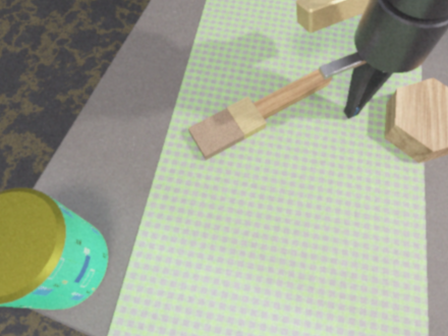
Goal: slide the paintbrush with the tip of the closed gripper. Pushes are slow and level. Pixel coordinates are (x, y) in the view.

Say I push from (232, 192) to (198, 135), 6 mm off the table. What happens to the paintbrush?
It slides, and turns clockwise by about 15° (seen from above).

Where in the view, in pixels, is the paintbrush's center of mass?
(256, 112)

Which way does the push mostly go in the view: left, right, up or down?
up
